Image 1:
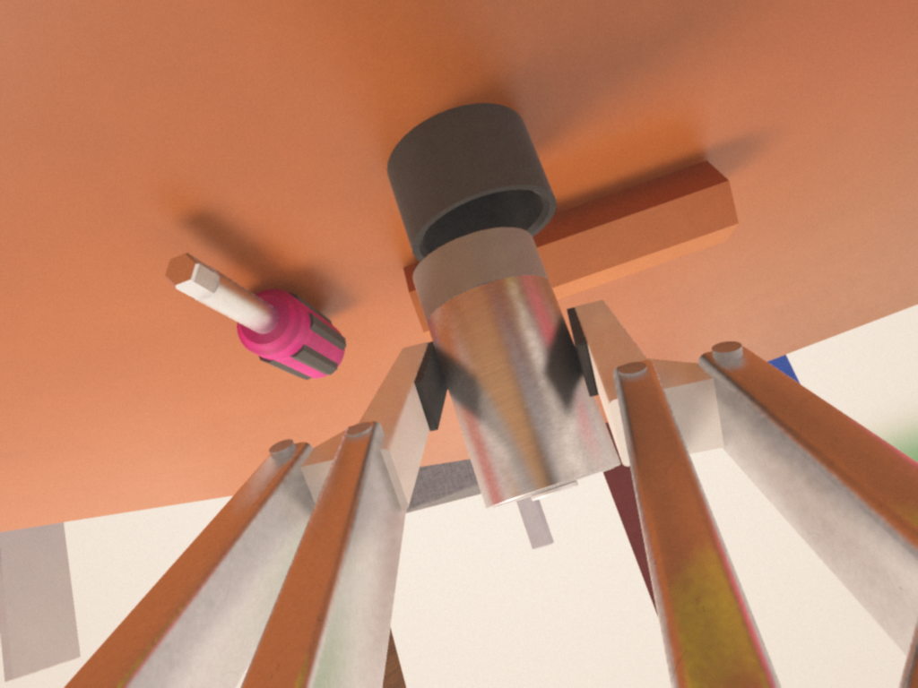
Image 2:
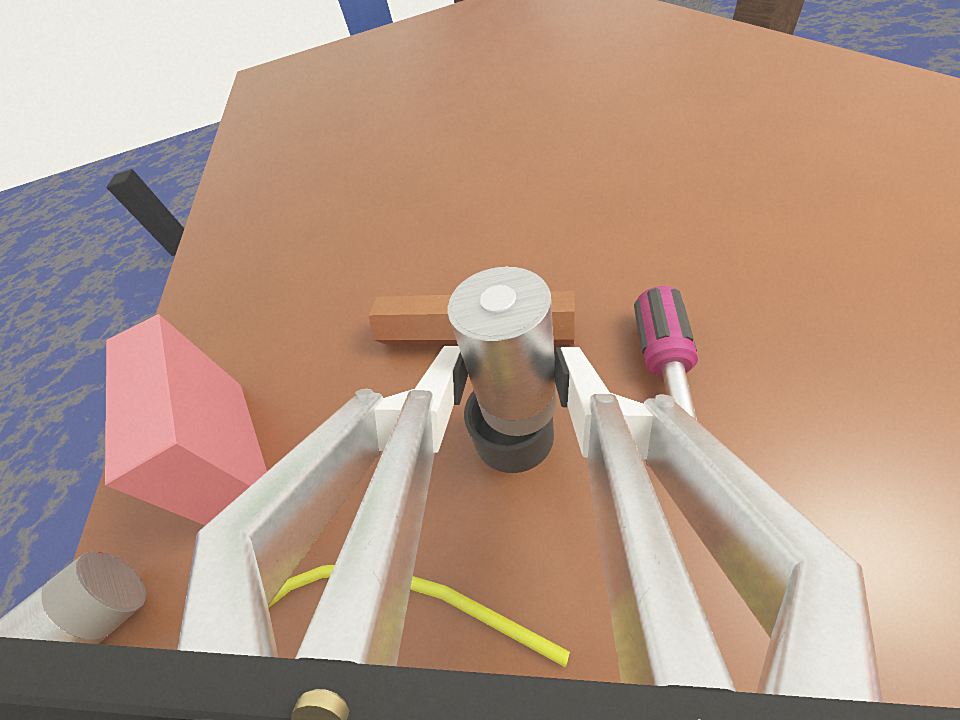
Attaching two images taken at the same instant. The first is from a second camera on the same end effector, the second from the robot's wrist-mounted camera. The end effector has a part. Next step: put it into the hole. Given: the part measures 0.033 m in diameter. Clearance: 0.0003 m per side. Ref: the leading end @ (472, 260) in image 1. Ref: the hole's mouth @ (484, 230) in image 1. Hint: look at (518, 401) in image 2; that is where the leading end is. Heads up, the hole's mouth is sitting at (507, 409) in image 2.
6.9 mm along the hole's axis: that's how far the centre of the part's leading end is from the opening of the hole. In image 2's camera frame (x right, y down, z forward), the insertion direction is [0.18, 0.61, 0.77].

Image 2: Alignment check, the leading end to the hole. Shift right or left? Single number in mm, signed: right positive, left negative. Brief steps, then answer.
Leading end at (518, 401), hole at (507, 409)
Gap along the axis ≈ 6.9 mm
Pushed straight in, it lands at (519, 409)
Its miss has a component of 12.2 px right
Scale that way ≈ 2.23 px/mm
Offset = 12.2 / 2.23 = 5.5 mm
So: -5.5

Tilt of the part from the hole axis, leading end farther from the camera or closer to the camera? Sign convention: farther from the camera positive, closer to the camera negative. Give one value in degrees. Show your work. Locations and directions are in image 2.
Leading end at (518, 401)
50 mm back along its center line: (502, 323)
If it were straight, that would be at (502, 323)
The difference has a component of 0.0 px closer to the camera
At about 2.16 px/mm, that's 0.0 / 2.16 = 0.0 mm
Its rear end leans asin(0.0 / 50) = 0° that way
So: 0

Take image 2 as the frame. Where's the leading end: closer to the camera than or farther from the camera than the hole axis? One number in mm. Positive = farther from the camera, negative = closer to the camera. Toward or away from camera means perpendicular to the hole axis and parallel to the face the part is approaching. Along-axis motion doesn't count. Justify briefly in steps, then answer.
Image 2: leading end at (518, 401), hole at (507, 409)
Image 1: leading end at (472, 260), hole at (484, 230)
Let g be the gap along the axis, d the offset away from image 2's camera, and s the offset to the right in image 2
s ≈ 5.4 mm
In image 2 it looks 2.2 mm out along the axis: 0.52 g + 0.85 d - 0.02 s = 2.2
In image 1 it looks 6.2 mm out along the axis: 0.91 g + 0.41 d + 0.09 s = 6.2
Solving: g = 7.0 mm, d = -1.6 mm
So: -1.6

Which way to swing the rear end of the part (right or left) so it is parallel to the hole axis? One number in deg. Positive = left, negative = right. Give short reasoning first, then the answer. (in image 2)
Leading end at (518, 401)
50 mm back along its center line: (502, 323)
If it were straight, that would be at (502, 323)
The difference has a component of 0.0 px left
At about 2.98 px/mm, that's 0.0 / 2.98 = 0.0 mm
Its rear end leans asin(0.0 / 50) = 0° that way
So: 0
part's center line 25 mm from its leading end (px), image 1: (503, 347)
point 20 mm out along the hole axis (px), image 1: (509, 297)
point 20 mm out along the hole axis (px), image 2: (501, 384)
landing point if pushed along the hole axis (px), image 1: (464, 237)

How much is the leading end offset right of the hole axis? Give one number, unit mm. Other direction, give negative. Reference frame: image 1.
-5.6

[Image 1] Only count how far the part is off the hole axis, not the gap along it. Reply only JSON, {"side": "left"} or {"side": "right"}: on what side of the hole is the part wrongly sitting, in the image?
{"side": "left"}
